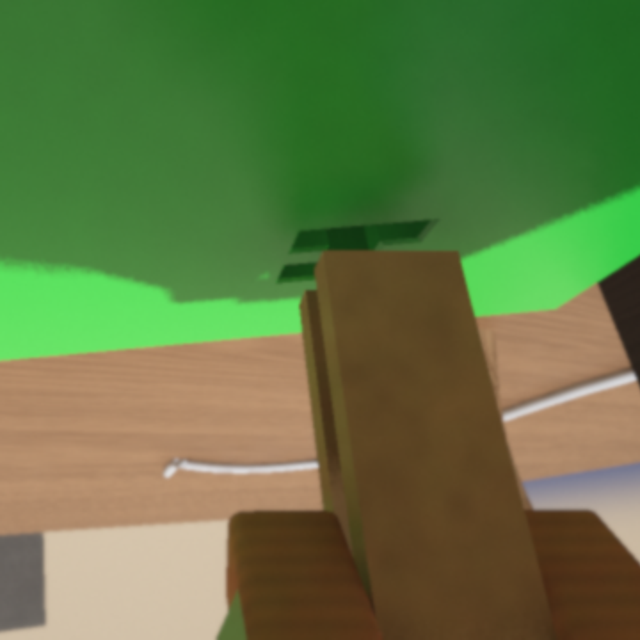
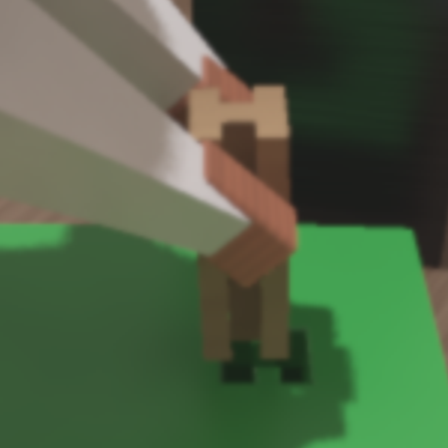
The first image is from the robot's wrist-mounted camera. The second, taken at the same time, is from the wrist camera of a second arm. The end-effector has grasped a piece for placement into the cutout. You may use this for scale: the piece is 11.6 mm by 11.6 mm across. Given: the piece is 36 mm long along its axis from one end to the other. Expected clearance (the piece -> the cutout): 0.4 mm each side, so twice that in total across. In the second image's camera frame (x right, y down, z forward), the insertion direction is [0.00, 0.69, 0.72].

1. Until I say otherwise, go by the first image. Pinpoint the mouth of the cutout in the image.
[351, 253]

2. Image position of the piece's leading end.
[372, 279]

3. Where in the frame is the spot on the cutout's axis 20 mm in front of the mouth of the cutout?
[402, 464]

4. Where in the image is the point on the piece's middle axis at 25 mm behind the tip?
[427, 583]

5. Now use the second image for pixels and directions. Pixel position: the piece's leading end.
[245, 330]

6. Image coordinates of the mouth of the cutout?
[265, 354]

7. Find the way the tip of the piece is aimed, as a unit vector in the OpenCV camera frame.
[0.07, 0.62, 0.78]

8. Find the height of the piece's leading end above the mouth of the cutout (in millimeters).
4 mm

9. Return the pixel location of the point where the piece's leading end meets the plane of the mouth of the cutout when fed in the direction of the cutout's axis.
[244, 352]

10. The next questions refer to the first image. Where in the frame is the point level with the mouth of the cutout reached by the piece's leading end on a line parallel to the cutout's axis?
[362, 240]

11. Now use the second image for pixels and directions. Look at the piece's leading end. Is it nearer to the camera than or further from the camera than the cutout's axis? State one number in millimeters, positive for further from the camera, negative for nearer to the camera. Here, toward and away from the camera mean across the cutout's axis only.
0

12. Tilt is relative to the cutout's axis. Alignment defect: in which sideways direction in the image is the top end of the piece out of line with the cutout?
Left

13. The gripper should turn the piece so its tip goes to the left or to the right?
So the tip goes to the left.

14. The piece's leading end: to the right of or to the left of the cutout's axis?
left

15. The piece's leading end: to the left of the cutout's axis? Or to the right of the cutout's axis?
left

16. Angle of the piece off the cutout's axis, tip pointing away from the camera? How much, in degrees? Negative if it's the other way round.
5

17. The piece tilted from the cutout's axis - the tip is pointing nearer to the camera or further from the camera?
further

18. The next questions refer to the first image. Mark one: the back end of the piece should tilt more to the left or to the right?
right

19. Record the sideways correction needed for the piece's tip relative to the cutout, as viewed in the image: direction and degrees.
Left, 4°
